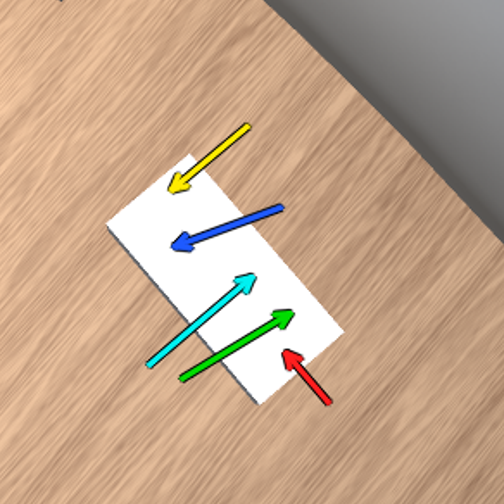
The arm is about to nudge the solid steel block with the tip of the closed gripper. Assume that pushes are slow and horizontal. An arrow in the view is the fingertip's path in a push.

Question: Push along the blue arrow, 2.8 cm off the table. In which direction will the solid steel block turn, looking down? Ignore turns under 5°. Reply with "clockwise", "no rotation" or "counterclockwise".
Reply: counterclockwise

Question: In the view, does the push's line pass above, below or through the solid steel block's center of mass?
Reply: Above it

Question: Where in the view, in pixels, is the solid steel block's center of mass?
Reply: (222, 280)

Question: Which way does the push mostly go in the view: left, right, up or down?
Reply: left

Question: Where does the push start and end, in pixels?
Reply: From (280, 207) to (175, 246)
